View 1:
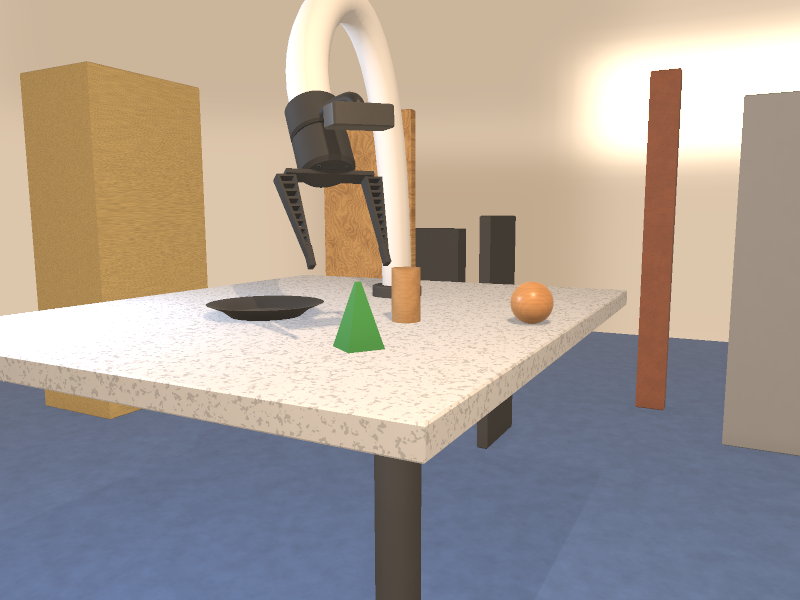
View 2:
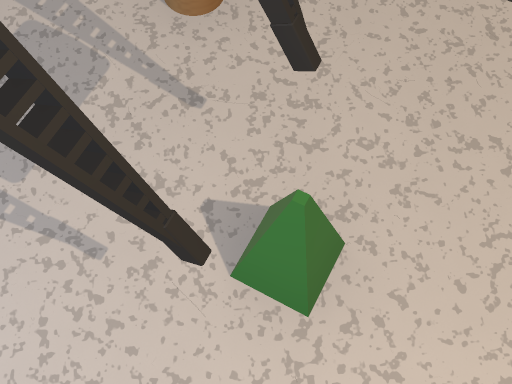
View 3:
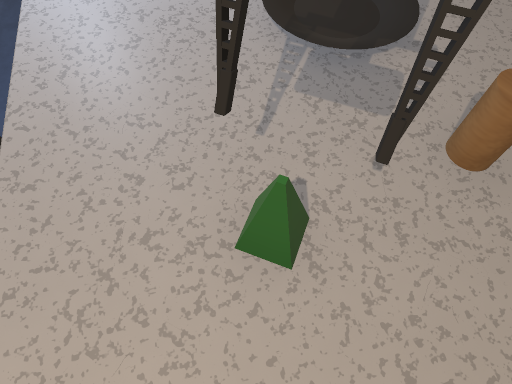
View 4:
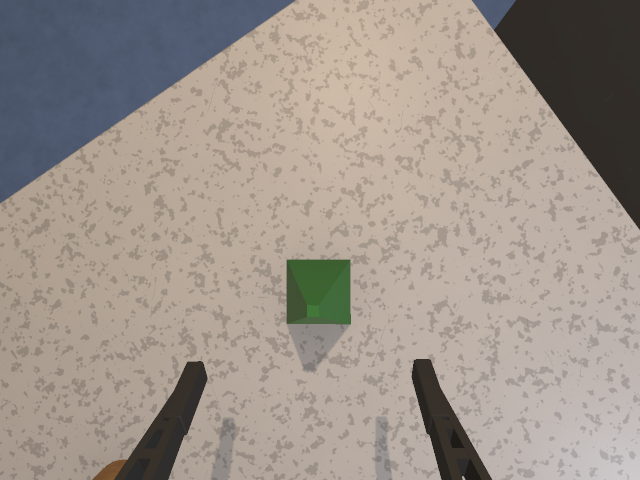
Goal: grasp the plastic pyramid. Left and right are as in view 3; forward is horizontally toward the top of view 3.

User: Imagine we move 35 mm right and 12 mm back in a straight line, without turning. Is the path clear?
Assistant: Yes
